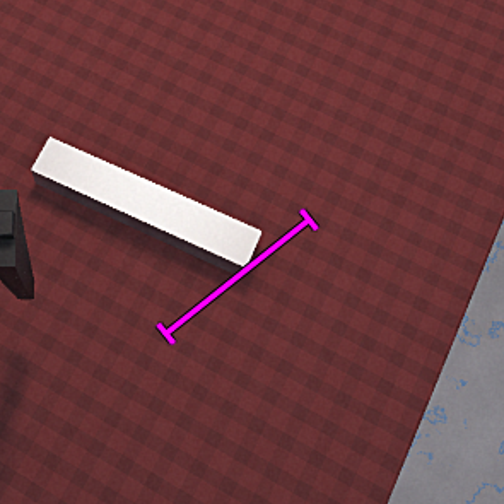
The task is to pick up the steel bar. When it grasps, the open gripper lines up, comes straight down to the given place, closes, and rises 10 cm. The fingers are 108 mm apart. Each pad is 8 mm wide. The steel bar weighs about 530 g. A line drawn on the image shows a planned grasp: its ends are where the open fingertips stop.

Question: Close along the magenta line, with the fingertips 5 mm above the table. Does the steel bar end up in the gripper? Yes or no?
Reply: No
